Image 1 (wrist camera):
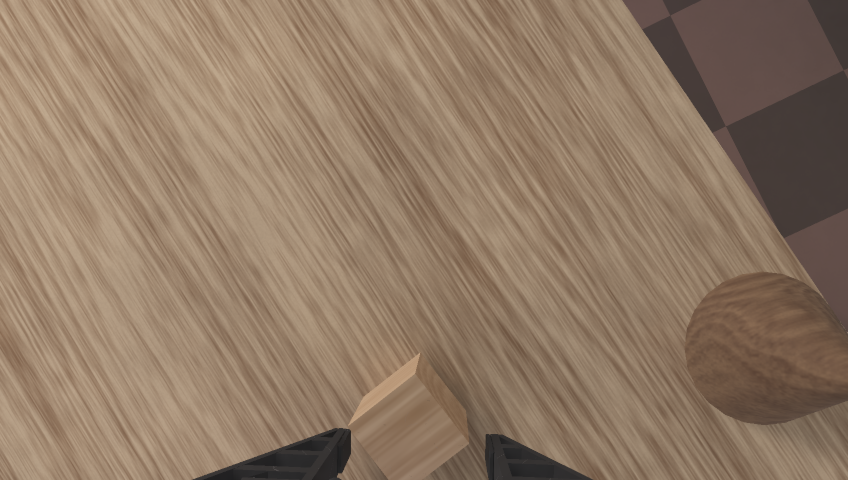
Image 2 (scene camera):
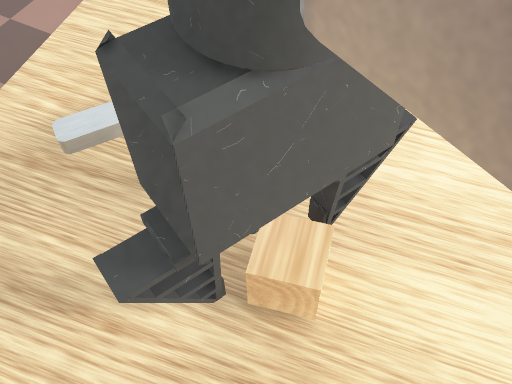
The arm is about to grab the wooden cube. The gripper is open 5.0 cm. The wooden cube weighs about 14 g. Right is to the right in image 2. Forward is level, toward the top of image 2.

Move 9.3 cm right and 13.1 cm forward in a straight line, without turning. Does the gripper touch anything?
Yes.
